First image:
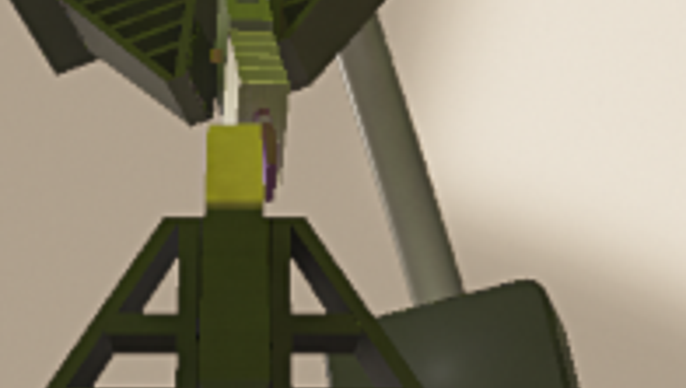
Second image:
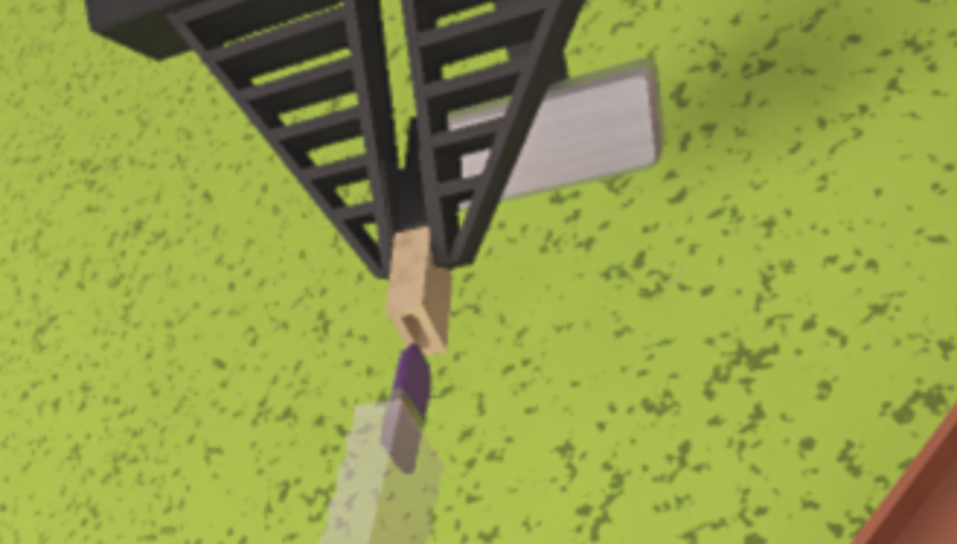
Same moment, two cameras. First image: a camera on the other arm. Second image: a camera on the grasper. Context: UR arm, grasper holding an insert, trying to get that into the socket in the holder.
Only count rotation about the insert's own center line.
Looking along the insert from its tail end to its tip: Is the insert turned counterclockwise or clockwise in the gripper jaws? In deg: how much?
27° counterclockwise
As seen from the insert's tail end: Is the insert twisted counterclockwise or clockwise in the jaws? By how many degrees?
27° counterclockwise
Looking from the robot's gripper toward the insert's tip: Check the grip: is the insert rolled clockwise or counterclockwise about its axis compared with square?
counterclockwise
